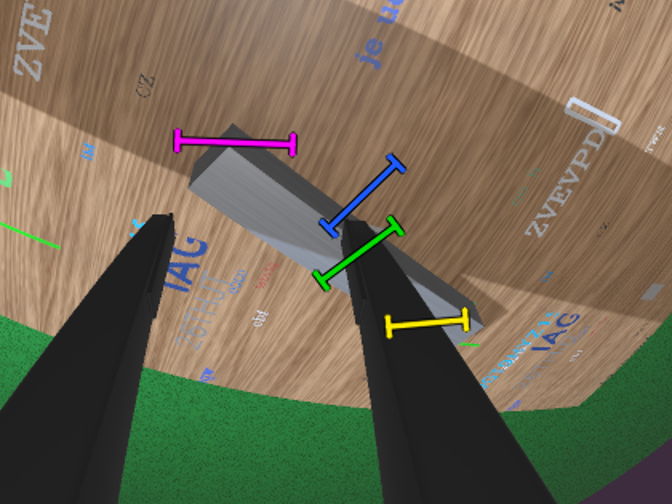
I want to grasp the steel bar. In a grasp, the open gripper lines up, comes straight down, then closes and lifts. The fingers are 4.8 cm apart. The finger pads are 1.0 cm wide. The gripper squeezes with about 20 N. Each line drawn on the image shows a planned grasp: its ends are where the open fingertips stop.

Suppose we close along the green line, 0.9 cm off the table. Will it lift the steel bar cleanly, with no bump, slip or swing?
Yes.
